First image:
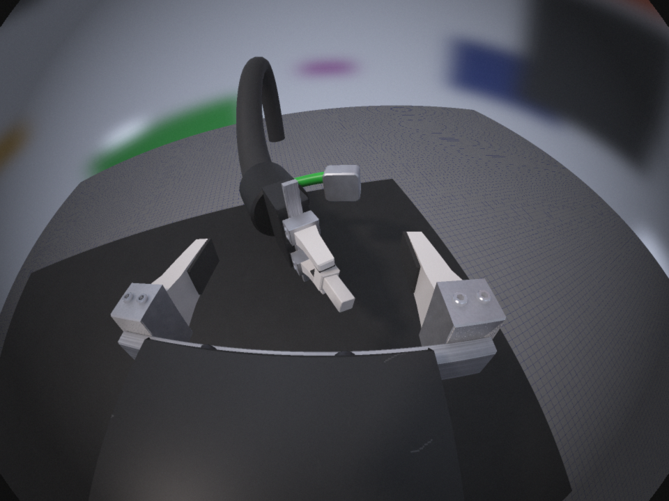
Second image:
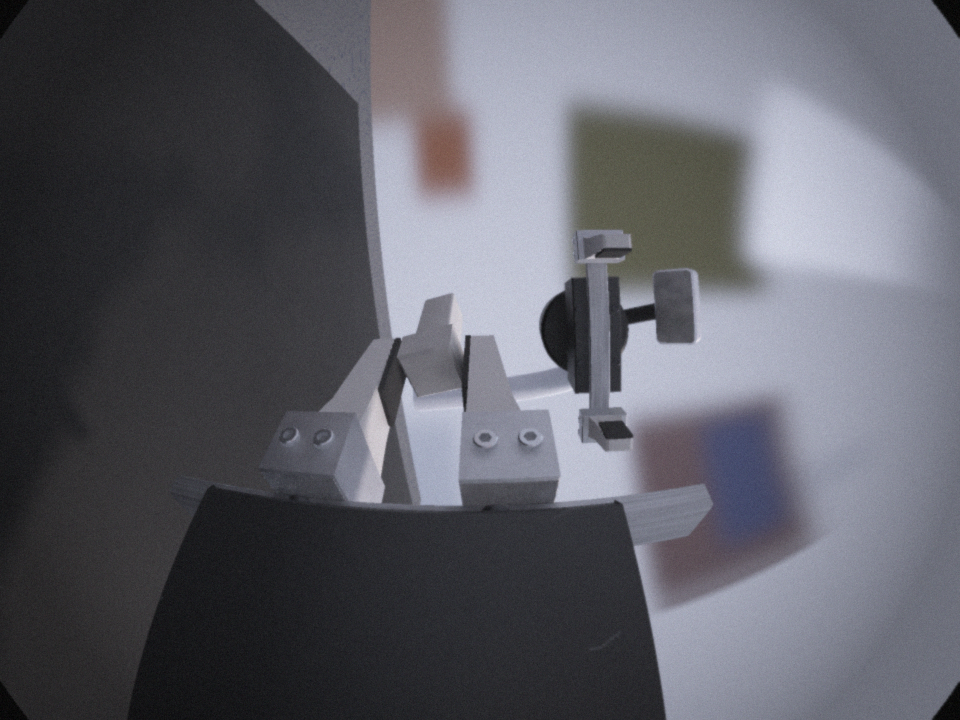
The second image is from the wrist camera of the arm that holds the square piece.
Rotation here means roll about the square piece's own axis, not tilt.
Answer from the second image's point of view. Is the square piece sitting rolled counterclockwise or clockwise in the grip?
counterclockwise
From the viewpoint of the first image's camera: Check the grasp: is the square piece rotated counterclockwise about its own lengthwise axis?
no
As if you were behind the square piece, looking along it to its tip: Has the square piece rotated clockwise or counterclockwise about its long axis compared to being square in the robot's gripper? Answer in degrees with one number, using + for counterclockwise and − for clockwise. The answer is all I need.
14
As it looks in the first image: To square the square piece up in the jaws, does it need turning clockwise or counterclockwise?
counterclockwise
